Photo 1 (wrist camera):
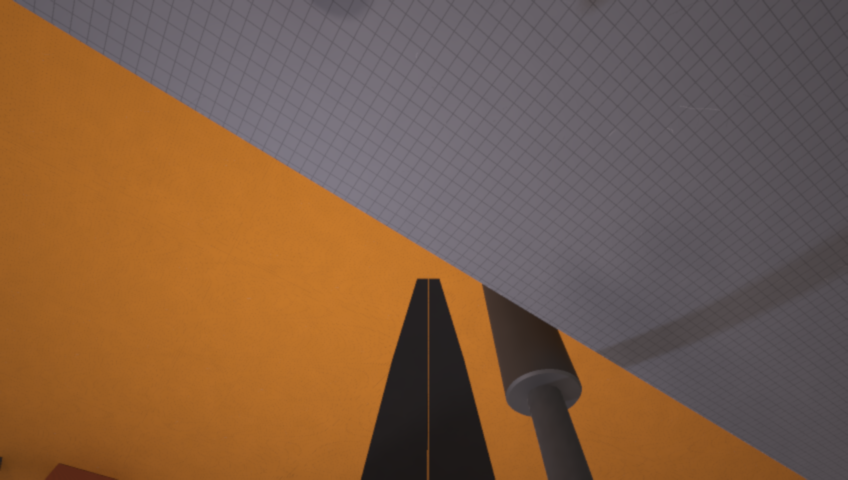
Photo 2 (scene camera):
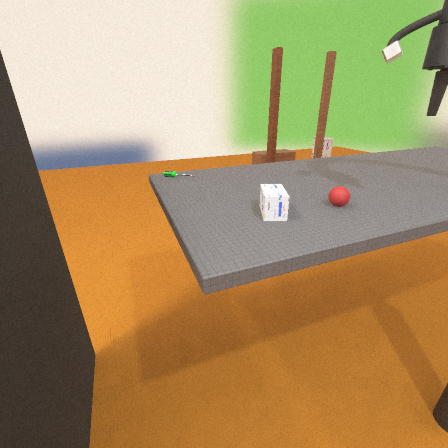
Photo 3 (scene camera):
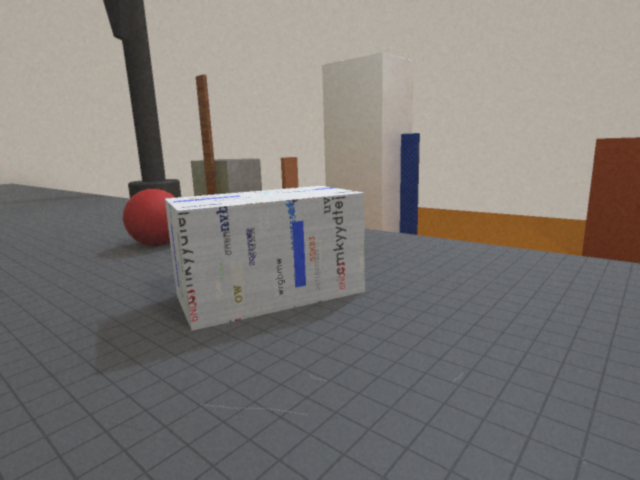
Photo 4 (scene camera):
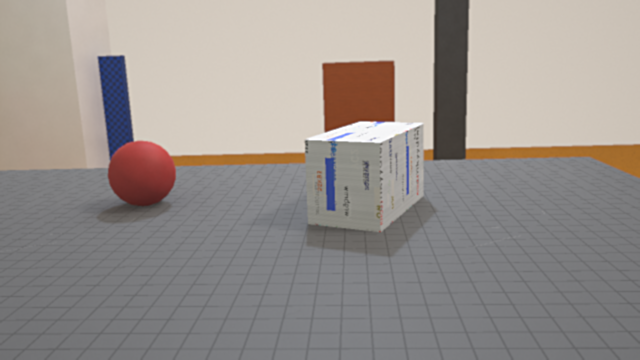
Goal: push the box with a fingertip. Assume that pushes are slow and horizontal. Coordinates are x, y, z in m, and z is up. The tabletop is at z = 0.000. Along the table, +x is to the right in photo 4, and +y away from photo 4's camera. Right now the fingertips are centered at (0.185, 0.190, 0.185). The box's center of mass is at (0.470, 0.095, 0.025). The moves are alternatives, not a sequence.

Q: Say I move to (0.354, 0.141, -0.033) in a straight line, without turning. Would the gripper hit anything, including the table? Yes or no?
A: Yes

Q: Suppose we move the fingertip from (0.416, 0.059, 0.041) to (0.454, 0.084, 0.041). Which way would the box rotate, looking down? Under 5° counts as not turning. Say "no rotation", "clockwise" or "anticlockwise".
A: no rotation
